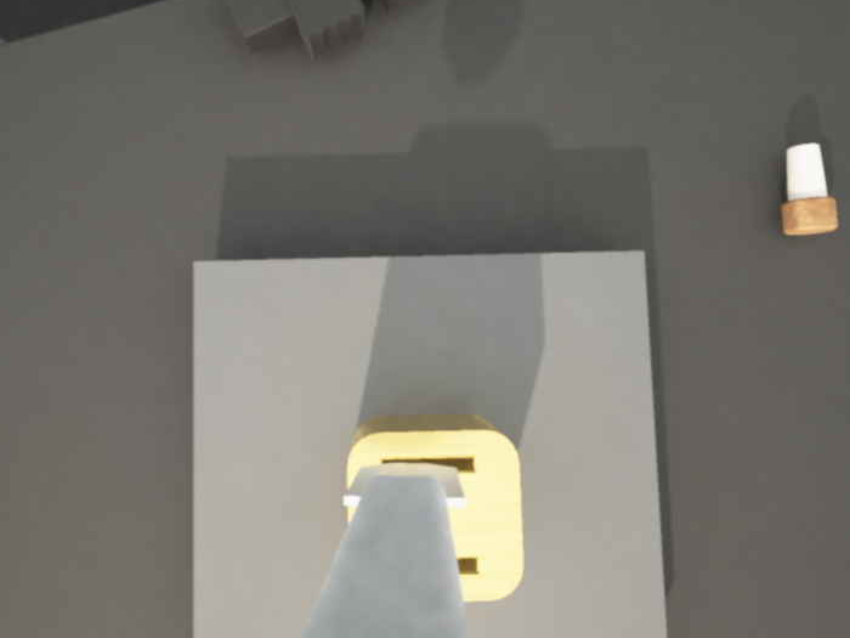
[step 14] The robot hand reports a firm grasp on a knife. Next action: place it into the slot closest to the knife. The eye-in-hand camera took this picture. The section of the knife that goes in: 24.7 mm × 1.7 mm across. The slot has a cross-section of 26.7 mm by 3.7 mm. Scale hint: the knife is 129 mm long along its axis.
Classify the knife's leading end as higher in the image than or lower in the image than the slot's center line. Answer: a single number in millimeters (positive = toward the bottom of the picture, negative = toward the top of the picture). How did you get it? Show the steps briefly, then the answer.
Leading end at (408,464), slot at (428,465)
Gap along the axis ≈ 11.8 mm
Pushed straight in, it lands at (406,456)
Its miss has a component of 9.0 px toward the top of the picture
Scale that way ≈ 3.54 px/mm
Offset = 9.0 / 3.54 = 2.5 mm
=> -2.5
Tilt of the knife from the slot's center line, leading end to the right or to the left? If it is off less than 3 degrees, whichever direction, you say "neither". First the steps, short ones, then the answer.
Leading end at (408,464)
50 mm back along its center line: (403,513)
If it were straight, that would be at (420,521)
The difference has a component of 16.8 px to the left
At about 5.31 px/mm, that's 16.8 / 5.31 = 3.2 mm
Its back end leans asin(3.2 / 50) = 4° that way, so its leading end points to the right
=> Right
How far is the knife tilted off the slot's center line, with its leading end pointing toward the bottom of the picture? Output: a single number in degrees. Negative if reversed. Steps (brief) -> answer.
Leading end at (408,464)
50 mm back along its center line: (403,513)
If it were straight, that would be at (420,521)
The difference has a component of 7.1 px toward the top of the picture
At about 5.46 px/mm, that's 7.1 / 5.46 = 1.3 mm
Its back end leans asin(1.3 / 50) = 1° that way, so its leading end points toward the bottom of the picture
=> 1
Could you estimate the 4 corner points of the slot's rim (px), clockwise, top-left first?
(381,459), (474,457), (474,470), (382,472)
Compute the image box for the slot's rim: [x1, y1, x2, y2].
[381, 457, 474, 472]
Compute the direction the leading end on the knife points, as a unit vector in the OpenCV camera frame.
[0.07, 0.11, 0.99]
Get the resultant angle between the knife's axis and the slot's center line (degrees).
4 degrees
